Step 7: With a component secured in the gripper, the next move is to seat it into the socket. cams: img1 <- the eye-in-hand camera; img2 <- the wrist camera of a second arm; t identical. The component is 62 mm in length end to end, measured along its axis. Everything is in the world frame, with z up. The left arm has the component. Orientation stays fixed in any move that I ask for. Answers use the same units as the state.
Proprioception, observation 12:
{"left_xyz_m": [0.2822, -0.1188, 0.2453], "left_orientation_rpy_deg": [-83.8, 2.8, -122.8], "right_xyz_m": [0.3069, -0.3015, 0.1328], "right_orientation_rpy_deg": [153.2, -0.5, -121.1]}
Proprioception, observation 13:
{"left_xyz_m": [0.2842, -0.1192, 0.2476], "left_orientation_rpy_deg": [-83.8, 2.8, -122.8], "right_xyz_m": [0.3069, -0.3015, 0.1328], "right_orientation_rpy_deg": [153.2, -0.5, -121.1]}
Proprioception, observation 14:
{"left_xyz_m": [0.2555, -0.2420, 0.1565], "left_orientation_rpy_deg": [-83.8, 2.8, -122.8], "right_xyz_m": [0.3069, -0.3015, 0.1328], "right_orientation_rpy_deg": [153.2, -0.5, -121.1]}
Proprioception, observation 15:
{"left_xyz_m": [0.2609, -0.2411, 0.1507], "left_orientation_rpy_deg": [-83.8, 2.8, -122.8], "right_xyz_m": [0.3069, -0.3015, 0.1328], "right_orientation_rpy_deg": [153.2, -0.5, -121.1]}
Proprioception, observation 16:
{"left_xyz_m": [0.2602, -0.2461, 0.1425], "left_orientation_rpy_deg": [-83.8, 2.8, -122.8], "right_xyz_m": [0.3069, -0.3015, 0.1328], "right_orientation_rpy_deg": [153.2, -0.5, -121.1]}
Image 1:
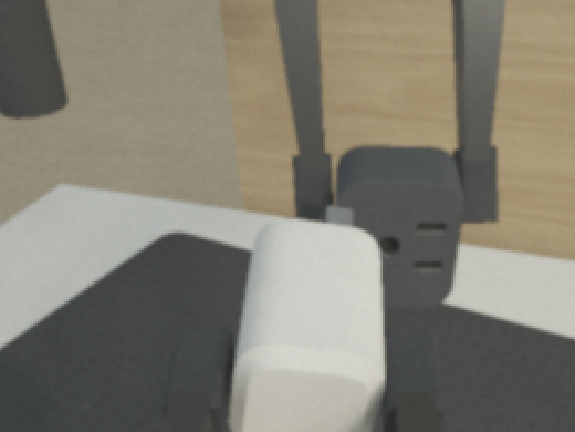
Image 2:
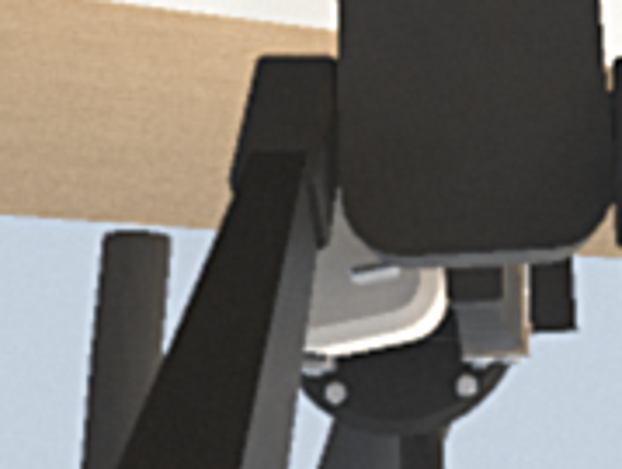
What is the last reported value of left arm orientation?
[-83.8, 2.8, -122.8]

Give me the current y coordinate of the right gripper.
-0.3015

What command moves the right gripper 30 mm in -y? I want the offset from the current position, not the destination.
[0.0000, -0.0300, 0.0000]
